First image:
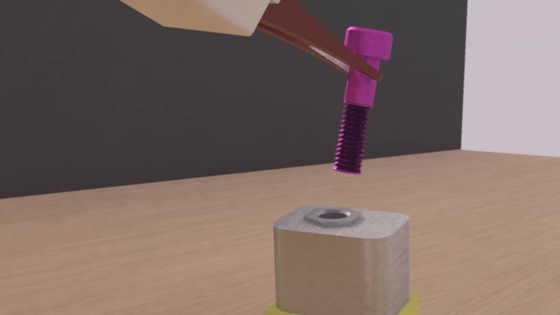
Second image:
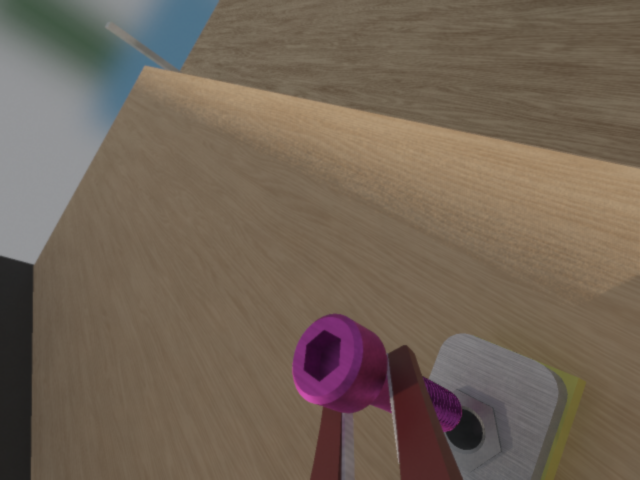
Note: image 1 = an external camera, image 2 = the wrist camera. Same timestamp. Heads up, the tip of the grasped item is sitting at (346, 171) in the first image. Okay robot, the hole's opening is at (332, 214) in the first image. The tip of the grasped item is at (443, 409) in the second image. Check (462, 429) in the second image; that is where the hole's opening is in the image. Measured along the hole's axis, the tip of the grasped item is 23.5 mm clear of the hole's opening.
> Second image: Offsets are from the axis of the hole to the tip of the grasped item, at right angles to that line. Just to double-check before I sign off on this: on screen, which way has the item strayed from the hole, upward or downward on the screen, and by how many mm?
Upward, 7.8 mm
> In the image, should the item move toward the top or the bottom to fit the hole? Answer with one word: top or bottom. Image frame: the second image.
bottom
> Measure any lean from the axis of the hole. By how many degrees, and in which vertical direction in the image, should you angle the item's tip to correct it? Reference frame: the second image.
11° up
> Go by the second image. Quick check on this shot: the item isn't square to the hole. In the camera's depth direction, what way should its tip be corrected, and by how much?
Away from the camera, 4°
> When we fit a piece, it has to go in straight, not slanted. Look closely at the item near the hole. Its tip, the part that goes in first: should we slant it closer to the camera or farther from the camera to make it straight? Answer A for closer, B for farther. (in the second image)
B
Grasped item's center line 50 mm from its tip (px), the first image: (362, 79)
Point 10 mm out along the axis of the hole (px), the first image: (332, 196)
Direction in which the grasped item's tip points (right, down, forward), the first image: [-0.15, 0.98, 0.10]
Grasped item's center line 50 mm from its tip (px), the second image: (374, 378)
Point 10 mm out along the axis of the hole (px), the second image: (455, 430)
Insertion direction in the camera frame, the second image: [0.57, 0.32, 0.76]
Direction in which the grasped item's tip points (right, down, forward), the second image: [0.63, 0.47, 0.62]
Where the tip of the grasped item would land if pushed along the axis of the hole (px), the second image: (460, 409)
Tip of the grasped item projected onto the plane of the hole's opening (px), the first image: (347, 213)
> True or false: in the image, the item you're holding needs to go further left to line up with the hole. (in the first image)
True
